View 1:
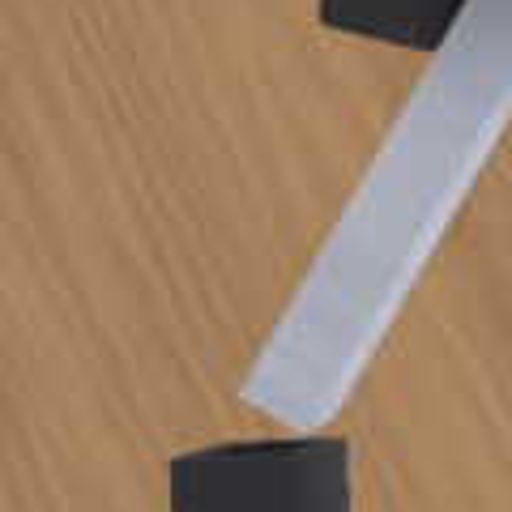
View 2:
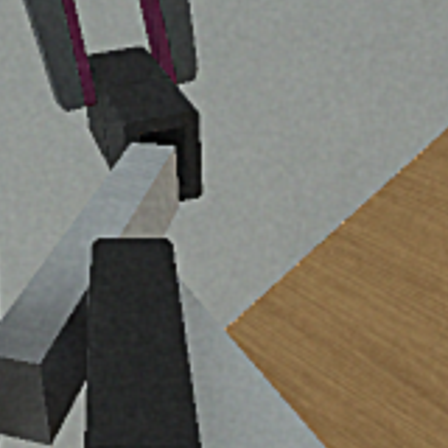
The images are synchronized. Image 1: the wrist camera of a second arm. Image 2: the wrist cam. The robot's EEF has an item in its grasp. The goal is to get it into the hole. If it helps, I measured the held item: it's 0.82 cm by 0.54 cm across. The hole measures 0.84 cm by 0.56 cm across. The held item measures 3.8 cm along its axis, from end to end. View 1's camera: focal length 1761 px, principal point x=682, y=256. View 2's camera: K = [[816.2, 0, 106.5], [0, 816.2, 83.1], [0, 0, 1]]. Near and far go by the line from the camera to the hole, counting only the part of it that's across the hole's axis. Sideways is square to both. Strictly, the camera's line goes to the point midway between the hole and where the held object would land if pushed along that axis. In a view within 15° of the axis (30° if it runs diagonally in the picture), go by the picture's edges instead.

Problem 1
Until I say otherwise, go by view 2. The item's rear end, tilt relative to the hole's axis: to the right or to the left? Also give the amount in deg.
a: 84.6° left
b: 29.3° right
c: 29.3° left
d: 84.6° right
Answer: c
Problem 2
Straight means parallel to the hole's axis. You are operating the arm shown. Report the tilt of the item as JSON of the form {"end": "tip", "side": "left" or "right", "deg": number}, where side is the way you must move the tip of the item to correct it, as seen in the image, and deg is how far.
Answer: {"end": "tip", "side": "left", "deg": 29.3}
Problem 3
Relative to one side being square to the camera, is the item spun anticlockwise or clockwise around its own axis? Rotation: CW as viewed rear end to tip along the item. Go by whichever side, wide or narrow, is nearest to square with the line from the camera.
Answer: anticlockwise
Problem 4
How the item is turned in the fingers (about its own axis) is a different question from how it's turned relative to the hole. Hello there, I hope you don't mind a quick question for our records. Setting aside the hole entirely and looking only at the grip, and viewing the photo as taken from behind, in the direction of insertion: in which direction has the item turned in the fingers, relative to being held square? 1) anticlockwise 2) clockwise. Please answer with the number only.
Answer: 1
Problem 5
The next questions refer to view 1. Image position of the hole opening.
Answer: x=261, y=448
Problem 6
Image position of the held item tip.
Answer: x=286, y=407
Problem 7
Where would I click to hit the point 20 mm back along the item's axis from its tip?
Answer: x=426, y=168
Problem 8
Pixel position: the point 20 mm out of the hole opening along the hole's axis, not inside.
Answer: x=247, y=171
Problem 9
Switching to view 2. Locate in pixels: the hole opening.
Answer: x=164, y=161
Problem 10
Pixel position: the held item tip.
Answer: x=155, y=175
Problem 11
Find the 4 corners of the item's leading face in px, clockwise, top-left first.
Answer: x=131, y=142, x=175, y=146, x=178, y=207, x=136, y=203
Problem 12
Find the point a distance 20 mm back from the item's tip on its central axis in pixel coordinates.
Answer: x=95, y=270
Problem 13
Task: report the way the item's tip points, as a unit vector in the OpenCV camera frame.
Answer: [0.34, -0.37, 0.86]
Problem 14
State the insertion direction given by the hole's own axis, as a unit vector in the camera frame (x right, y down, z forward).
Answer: [-0.24, -0.38, 0.89]
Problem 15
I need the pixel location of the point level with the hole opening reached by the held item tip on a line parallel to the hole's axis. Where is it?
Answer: x=148, y=164
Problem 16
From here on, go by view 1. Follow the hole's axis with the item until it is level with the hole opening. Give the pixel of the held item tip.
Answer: x=289, y=447
